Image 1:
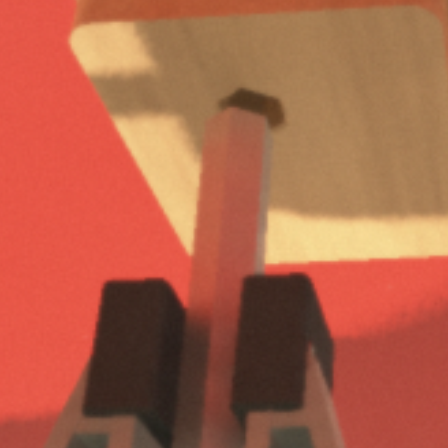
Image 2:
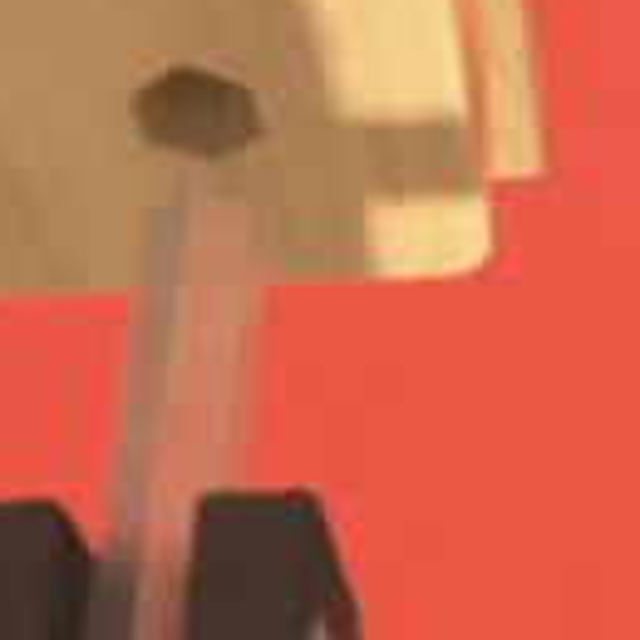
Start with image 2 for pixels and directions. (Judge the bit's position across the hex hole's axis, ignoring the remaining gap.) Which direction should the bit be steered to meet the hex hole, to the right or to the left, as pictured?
It should be steered to the left.
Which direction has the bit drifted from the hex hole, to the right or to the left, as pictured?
It has drifted to the right.
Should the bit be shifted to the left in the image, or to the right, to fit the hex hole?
It should be shifted to the left.
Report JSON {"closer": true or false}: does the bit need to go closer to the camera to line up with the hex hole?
{"closer": true}
